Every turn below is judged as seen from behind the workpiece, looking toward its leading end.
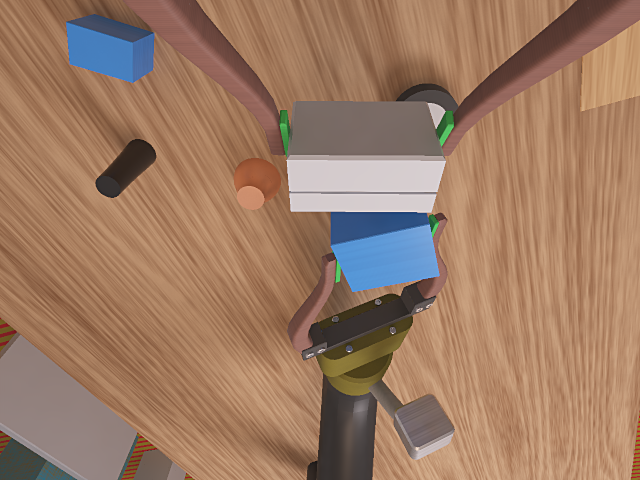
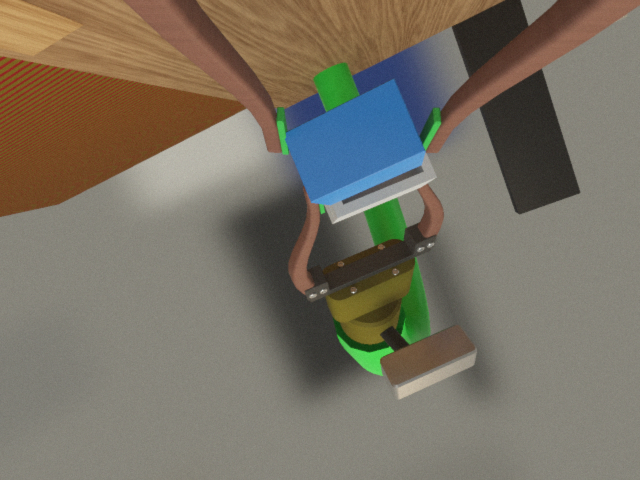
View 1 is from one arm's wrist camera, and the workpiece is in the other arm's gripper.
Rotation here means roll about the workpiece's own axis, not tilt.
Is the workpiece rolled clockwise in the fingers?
no
